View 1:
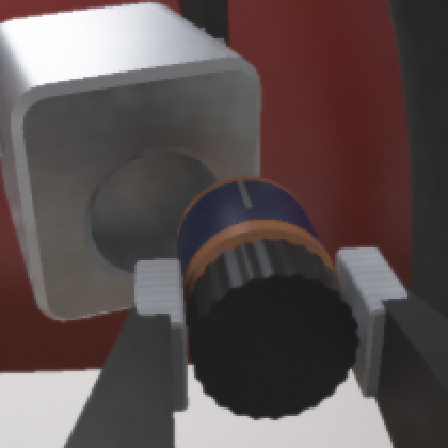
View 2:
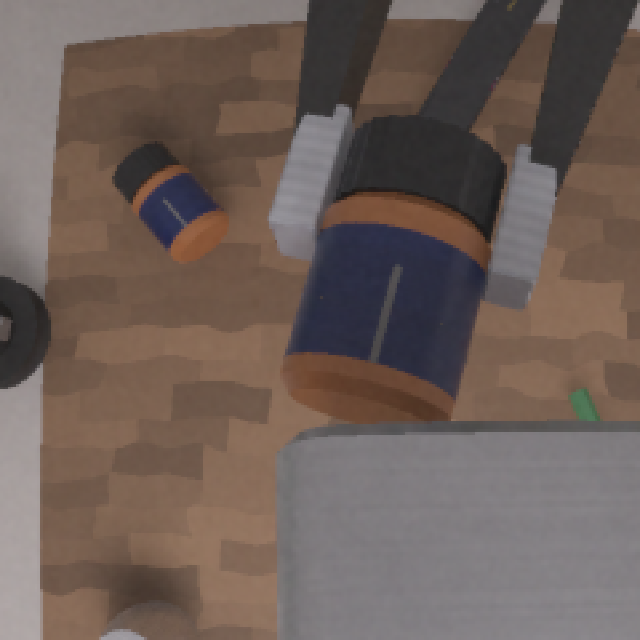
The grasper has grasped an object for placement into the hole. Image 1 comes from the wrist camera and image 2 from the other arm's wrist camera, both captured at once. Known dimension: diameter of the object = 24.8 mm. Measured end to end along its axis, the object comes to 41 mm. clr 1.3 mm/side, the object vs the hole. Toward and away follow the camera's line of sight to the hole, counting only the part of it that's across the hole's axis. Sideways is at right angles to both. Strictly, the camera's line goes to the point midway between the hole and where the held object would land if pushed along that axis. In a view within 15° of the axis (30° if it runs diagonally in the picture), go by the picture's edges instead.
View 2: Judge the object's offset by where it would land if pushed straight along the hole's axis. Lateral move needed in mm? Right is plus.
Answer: 12.3 mm
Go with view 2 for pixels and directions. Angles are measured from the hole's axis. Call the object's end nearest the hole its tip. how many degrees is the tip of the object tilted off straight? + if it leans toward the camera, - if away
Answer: -8°
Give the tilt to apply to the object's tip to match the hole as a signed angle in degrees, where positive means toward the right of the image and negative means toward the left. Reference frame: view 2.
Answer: +17°
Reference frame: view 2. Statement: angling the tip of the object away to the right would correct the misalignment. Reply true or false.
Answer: true
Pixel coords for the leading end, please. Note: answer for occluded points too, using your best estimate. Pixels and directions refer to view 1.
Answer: (242, 236)
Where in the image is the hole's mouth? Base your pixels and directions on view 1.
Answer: (161, 220)
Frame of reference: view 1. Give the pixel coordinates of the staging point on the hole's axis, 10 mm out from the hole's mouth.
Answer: (177, 245)
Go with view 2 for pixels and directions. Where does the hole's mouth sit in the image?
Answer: (453, 491)
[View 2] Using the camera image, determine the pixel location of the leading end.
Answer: (361, 412)
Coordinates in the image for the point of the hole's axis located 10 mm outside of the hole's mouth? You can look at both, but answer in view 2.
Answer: (449, 423)
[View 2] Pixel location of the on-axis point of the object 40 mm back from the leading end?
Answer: (427, 163)
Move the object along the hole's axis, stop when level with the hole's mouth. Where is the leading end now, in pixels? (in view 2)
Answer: (363, 493)
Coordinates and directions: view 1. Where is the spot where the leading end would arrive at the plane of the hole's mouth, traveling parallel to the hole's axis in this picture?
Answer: (219, 207)
